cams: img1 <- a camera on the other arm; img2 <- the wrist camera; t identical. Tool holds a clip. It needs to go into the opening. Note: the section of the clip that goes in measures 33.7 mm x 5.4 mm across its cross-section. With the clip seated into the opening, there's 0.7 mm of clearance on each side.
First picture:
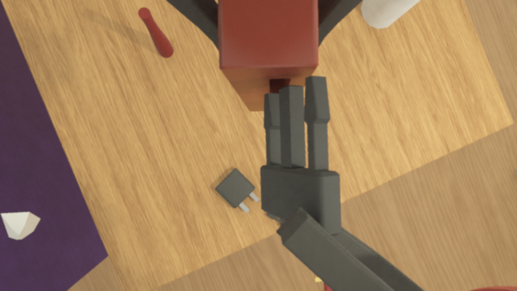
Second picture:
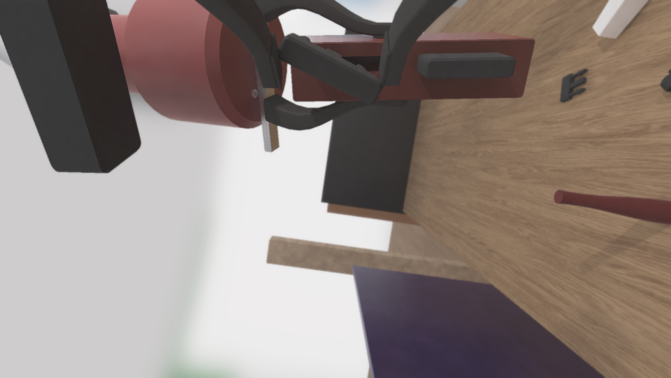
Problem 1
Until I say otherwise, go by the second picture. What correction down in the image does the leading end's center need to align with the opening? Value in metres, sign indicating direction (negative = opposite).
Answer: 0.0034

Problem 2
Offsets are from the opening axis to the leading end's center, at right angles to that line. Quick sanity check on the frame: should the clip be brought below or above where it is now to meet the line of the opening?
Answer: Below

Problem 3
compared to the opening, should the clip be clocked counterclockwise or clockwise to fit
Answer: counterclockwise

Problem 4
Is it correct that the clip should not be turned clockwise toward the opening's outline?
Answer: Yes

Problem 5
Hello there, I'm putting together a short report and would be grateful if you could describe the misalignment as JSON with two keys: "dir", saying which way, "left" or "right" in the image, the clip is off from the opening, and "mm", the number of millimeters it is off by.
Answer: {"dir": "left", "mm": 12.5}

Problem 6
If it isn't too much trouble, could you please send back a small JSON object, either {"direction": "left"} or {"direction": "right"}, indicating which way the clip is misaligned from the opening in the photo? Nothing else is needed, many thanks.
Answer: {"direction": "left"}

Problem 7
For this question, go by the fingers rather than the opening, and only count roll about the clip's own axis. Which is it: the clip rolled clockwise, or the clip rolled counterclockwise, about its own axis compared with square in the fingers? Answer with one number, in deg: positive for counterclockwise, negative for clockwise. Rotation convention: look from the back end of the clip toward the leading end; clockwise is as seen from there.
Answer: -27
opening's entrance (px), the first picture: (278, 88)
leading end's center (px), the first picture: (290, 87)
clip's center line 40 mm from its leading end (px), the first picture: (294, 207)
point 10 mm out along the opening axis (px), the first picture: (279, 115)
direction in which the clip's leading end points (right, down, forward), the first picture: [-0.03, -1.00, -0.01]
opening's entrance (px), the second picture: (358, 64)
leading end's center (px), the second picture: (331, 56)
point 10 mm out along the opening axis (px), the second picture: (360, 67)
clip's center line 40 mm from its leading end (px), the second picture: (330, 70)
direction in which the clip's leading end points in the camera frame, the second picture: [0.00, -0.45, 0.89]
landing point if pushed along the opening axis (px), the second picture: (331, 56)
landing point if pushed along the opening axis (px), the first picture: (290, 81)

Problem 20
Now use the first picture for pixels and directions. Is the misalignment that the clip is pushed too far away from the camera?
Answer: No

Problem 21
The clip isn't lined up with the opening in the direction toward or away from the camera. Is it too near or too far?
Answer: Too near

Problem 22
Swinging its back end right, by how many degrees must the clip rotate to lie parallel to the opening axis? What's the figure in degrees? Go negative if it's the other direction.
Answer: -1

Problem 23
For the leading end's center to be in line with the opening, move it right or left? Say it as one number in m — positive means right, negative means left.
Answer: -0.0043

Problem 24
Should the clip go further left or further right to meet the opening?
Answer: left
